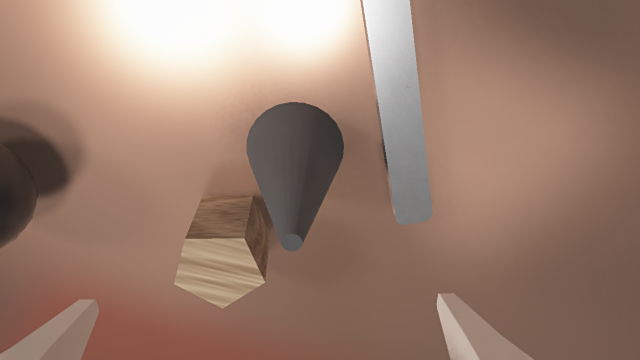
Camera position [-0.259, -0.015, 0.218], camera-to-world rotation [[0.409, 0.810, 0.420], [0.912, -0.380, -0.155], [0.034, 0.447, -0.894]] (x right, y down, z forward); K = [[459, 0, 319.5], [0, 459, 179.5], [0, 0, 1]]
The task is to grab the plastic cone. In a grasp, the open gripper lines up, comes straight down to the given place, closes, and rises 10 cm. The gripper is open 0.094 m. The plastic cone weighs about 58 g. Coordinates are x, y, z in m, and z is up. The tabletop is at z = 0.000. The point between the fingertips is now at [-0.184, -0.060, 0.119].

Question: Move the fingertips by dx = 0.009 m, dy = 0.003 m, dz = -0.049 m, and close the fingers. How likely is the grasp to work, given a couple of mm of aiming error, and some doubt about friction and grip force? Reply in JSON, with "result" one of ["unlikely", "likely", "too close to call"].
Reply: {"result": "too close to call"}

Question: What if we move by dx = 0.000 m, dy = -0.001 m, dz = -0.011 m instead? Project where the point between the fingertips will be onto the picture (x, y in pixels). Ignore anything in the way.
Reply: [269, 278]

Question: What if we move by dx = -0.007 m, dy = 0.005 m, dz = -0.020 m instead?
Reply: [278, 235]

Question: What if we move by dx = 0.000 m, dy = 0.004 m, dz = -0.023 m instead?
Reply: [285, 249]
